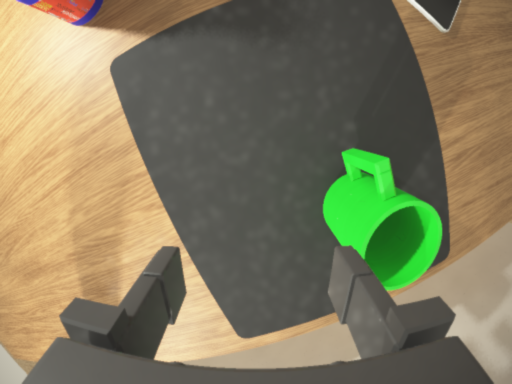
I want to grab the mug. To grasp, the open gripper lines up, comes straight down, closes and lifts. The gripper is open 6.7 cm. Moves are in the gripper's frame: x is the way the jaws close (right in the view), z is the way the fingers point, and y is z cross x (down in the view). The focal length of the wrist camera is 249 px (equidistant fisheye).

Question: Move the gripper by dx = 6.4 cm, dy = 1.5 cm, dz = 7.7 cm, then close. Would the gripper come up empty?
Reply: No.
